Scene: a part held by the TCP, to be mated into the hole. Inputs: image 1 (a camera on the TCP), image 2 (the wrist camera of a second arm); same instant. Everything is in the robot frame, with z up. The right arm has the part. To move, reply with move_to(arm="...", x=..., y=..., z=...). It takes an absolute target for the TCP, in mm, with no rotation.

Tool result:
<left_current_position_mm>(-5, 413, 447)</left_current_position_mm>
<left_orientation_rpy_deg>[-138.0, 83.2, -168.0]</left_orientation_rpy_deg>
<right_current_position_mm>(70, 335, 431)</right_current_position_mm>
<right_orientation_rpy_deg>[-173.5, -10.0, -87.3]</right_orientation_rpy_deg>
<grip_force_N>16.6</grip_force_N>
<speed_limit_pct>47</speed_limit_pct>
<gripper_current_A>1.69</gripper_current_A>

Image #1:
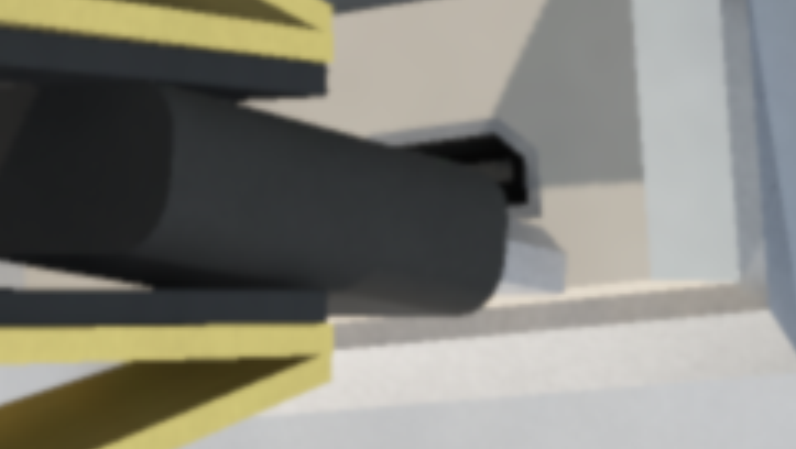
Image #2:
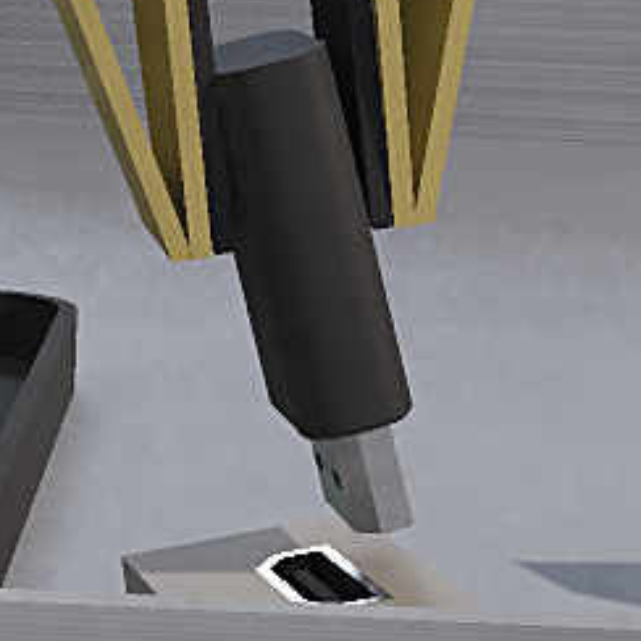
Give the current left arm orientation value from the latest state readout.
[-138.0, 83.2, -168.0]
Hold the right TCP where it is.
move_to(arm="right", x=70, y=335, z=431)
